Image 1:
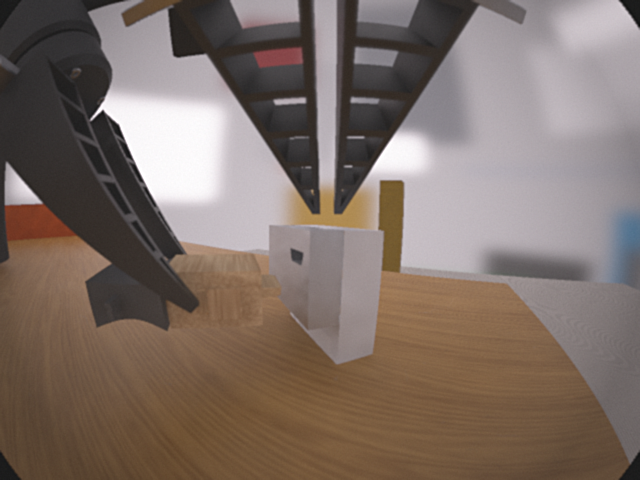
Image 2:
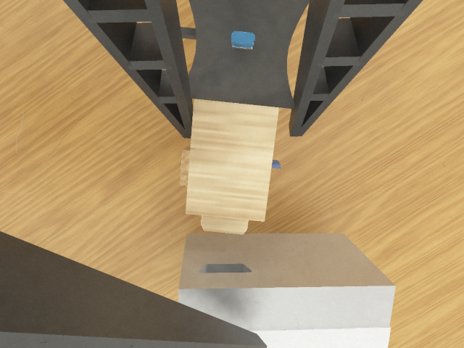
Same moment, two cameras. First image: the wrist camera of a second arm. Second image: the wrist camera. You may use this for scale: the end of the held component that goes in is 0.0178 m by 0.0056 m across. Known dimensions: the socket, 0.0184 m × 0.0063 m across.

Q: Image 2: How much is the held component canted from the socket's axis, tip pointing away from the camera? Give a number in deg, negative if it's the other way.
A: -1
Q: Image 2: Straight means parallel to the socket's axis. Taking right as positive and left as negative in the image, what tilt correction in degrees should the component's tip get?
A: 4°
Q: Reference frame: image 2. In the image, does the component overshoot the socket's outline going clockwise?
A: Yes.
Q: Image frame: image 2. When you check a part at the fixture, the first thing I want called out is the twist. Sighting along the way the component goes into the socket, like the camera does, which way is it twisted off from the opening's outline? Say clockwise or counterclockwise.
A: clockwise
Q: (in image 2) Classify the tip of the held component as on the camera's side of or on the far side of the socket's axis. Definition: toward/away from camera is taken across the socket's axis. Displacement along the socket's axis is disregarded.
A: far side
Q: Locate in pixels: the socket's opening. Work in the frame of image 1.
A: (296, 256)
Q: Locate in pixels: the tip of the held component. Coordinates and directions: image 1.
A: (278, 285)
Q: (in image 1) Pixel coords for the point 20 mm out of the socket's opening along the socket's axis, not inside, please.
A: (253, 257)
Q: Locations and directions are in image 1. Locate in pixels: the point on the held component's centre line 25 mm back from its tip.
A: (223, 288)
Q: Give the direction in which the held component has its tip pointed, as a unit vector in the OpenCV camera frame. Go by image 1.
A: [0.93, -0.01, 0.36]
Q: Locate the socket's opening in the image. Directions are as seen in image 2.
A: (225, 268)
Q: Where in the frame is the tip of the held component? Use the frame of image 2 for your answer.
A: (223, 230)
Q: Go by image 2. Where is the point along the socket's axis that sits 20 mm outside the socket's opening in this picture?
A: (226, 214)
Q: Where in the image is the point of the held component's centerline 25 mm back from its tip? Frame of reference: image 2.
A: (230, 167)
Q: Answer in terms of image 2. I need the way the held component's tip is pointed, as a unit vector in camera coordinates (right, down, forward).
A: [-0.10, 0.97, 0.21]
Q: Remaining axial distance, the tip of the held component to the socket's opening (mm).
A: 8.8 mm
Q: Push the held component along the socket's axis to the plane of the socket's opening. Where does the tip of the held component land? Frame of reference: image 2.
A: (223, 251)
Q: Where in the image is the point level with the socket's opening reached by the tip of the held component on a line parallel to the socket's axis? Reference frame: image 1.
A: (295, 284)
